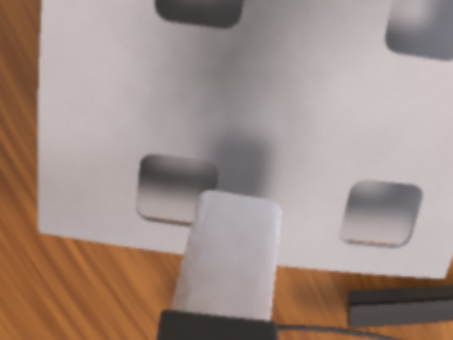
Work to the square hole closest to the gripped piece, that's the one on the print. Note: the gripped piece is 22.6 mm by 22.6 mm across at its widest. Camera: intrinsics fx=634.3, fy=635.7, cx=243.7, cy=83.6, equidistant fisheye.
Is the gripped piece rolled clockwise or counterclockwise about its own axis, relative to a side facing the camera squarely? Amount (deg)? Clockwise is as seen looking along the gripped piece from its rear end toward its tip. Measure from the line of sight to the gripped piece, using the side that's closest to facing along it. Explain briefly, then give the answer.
Across its tip, its midline runs from (195, 217) to (277, 231)
Square to the camera, that would run from (195, 217) to (277, 231)
So it's rolled about 0°
Answer: 0 deg
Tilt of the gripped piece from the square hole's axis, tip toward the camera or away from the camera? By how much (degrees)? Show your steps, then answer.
If it were straight, the gripped piece would be seen about 33° from end-on
It's seen about 45° from end-on
Its rear end leans 45 - 33 = 12° away from the camera, so its tip points toward the camera
Answer: 12 deg toward
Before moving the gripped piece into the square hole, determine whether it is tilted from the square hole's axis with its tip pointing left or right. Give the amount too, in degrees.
5 deg right
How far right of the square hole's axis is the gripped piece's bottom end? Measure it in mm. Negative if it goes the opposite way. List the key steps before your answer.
Tip at (236, 224), square hole at (176, 191)
Gap along the axis ≈ 16.5 mm
Pushed straight in, it lands at (237, 194)
Its miss has a component of 60.5 px right
Scale that way ≈ 3.37 px/mm
Offset = 60.5 / 3.37 = 18.0 mm
Answer: 18.0
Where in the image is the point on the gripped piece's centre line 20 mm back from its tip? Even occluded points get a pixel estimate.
(226, 280)
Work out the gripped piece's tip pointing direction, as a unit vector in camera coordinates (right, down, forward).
[0.11, -0.53, 0.84]
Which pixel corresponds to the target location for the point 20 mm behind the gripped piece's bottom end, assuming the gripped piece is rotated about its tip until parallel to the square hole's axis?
(235, 268)
